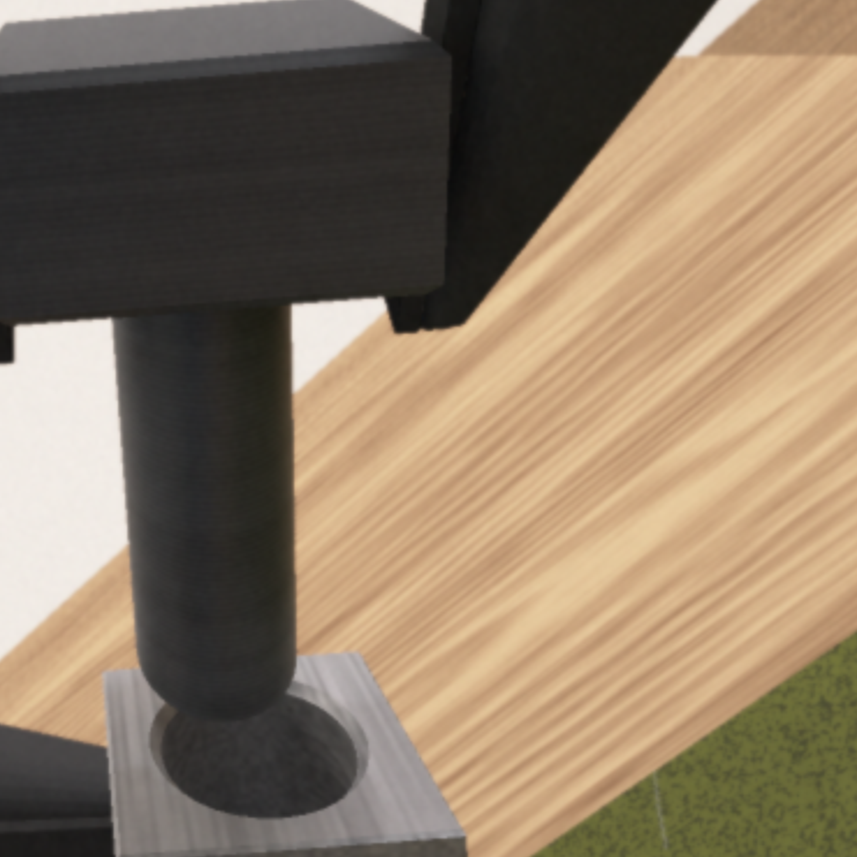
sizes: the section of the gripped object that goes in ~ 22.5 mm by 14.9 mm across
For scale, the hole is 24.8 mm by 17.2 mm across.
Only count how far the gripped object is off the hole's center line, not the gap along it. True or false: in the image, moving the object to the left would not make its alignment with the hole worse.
False
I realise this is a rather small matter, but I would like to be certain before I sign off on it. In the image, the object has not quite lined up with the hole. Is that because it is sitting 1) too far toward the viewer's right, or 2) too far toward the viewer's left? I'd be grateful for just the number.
2
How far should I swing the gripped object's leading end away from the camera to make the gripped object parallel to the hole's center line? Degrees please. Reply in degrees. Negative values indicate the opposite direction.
-12
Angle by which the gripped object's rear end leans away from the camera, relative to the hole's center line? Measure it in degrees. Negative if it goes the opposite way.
-12
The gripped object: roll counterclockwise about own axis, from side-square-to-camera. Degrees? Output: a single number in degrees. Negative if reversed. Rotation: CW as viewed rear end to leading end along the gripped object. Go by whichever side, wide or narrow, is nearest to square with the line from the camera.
5
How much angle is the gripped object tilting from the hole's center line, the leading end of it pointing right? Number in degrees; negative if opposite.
-1
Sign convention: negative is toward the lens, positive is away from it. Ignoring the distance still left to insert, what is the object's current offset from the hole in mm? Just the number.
6.5
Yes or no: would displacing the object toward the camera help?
Yes
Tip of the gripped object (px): (215, 644)
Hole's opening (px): (256, 738)
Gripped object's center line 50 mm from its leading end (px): (191, 112)
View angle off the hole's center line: 63 degrees
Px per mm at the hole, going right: 11.3
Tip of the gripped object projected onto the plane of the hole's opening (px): (219, 706)
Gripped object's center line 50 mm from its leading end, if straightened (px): (183, 102)
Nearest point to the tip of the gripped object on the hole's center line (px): (253, 673)
